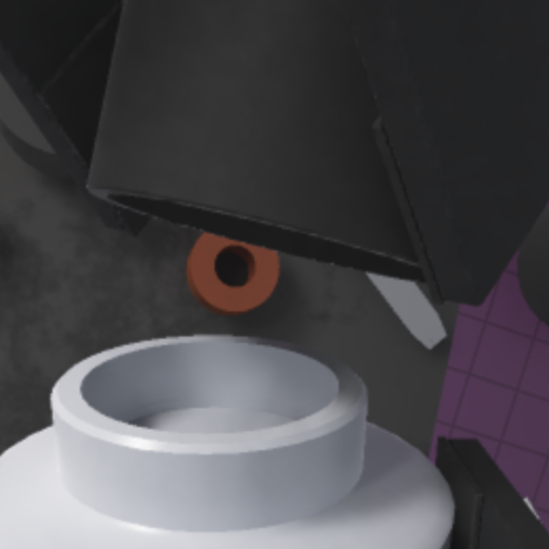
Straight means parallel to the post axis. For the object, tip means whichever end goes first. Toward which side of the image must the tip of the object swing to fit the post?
Right

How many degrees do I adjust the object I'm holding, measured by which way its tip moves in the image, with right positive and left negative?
14°

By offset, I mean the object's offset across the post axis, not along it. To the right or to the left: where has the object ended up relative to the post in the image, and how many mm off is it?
To the right, 9.0 mm

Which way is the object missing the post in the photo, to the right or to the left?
It's missing it to the right.

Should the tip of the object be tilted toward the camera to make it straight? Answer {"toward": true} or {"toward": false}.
{"toward": false}
